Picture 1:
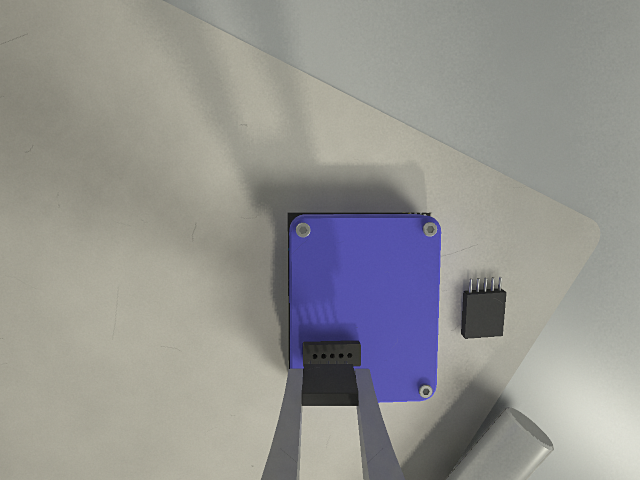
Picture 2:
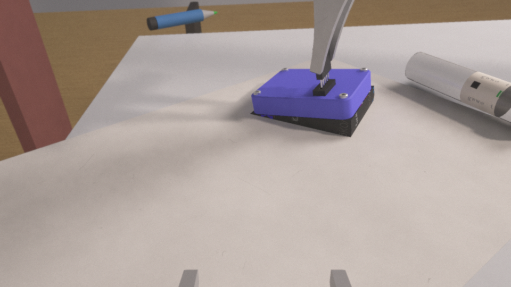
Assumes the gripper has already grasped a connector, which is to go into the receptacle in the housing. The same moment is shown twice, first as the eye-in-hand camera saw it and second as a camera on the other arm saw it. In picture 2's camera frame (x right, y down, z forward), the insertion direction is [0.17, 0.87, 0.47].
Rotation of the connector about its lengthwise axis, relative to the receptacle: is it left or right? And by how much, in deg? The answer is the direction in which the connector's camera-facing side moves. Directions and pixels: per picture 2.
0°
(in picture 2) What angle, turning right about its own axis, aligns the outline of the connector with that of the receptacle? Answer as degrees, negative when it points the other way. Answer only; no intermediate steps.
0
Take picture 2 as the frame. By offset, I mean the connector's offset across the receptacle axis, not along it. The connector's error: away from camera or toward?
Toward the camera.
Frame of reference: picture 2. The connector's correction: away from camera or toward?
Away from the camera.
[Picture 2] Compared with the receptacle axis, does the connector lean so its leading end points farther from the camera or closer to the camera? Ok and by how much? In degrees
Farther, 4°
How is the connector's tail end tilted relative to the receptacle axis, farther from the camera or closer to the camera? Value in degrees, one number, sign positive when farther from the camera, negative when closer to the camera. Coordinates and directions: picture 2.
-4
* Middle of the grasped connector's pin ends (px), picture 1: (328, 362)
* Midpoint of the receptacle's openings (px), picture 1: (332, 355)
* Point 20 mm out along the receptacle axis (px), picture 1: (338, 378)
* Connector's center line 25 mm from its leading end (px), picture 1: (329, 393)
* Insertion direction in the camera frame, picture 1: [-0.07, -0.10, 0.99]
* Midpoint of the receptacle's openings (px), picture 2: (324, 84)
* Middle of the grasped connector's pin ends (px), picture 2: (325, 82)
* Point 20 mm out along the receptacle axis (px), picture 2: (321, 57)
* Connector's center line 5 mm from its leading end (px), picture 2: (324, 76)
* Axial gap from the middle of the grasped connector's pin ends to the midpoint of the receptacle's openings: 2.3 mm
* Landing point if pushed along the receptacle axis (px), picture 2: (325, 85)
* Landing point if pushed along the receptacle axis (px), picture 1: (327, 360)
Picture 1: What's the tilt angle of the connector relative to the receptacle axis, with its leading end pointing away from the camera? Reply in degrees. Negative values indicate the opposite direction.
1
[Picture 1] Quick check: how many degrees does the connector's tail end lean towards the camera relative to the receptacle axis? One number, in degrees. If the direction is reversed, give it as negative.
1
